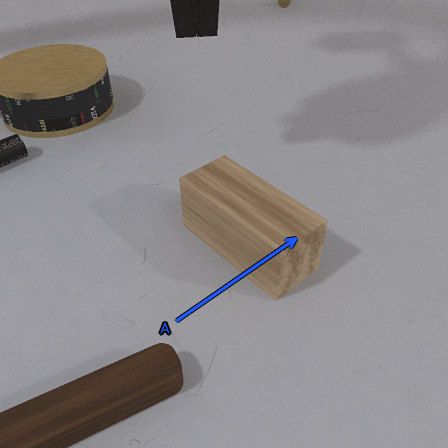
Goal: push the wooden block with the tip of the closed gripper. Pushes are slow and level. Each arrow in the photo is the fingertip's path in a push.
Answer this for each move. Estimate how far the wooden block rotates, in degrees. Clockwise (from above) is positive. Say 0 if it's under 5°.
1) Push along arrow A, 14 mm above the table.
-47
